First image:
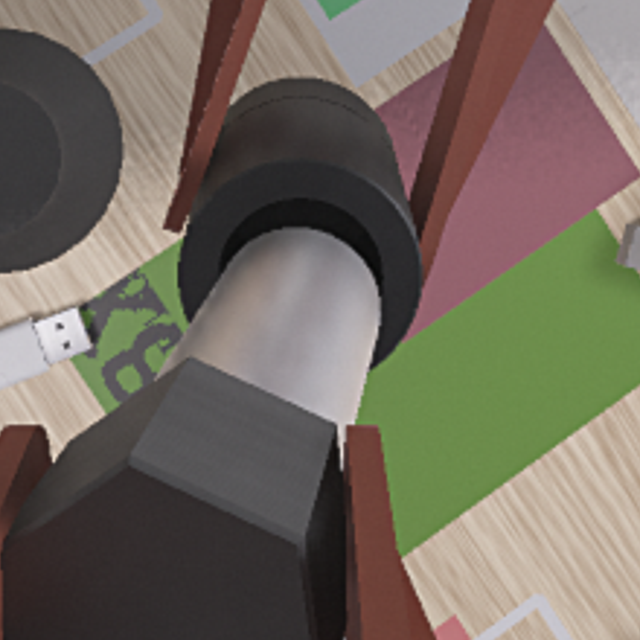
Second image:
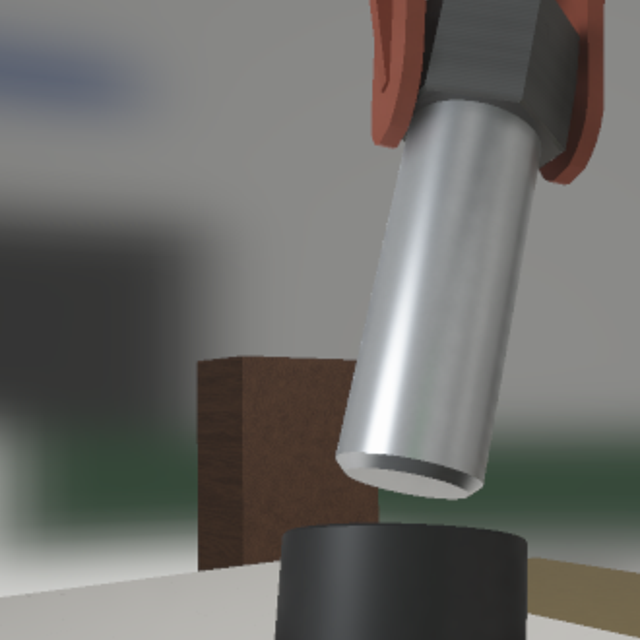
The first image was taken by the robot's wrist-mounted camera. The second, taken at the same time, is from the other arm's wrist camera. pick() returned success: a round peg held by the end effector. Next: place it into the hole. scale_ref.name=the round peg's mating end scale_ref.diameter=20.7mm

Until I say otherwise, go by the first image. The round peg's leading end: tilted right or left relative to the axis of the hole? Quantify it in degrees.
8 deg right

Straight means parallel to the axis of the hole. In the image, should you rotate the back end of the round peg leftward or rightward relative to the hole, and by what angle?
Rightward, 8°

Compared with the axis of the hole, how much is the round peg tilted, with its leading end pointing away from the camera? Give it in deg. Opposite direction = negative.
3
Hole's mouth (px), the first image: (300,278)
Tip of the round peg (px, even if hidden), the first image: (300,303)
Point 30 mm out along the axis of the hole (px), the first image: (300,375)
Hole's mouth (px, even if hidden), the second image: (406,538)
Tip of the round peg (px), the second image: (407,484)
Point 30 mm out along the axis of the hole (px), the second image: (415,327)
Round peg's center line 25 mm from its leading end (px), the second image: (440,316)
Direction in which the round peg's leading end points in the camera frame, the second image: [-0.17, 0.95, -0.27]
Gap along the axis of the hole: 0.007 m
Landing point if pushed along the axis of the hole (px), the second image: (404,538)
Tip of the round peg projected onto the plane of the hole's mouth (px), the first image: (300,282)
